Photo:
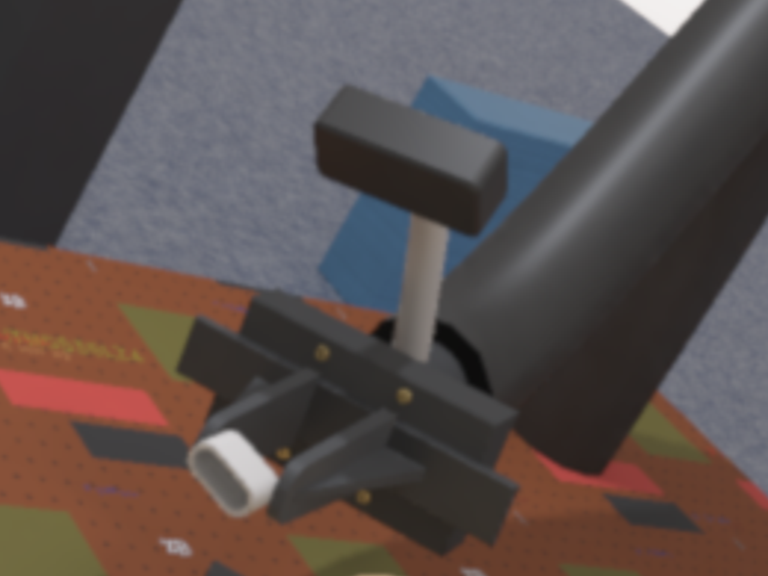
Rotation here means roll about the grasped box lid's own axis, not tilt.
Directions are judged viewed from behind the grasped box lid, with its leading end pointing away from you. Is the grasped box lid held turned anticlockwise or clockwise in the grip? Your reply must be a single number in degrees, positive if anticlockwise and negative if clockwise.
21

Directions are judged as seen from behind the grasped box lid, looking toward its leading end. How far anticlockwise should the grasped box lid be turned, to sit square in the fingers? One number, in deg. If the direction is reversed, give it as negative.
-21

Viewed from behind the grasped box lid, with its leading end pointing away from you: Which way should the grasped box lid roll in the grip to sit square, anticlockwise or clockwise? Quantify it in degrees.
21 deg clockwise
